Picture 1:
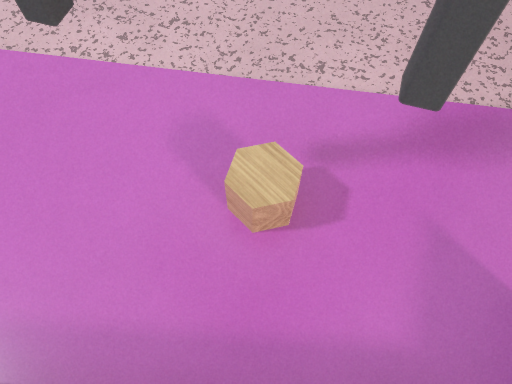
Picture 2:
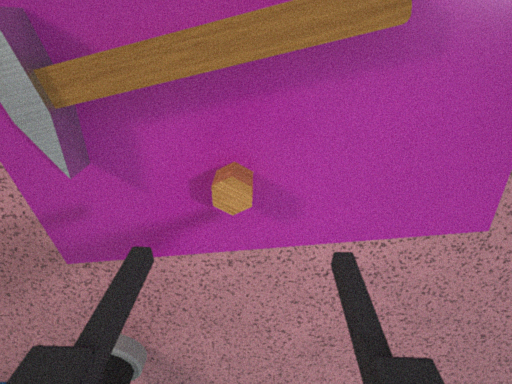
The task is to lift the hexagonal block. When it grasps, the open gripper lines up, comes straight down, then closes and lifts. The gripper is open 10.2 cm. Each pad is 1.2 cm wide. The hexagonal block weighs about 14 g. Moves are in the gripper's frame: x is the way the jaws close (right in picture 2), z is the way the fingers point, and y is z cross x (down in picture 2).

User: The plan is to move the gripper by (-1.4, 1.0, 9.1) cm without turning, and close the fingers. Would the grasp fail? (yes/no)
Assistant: no

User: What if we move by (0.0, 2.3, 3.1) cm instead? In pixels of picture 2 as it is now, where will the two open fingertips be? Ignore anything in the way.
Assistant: (174, 246) and (317, 250)

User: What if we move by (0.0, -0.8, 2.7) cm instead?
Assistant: (165, 215) and (324, 219)
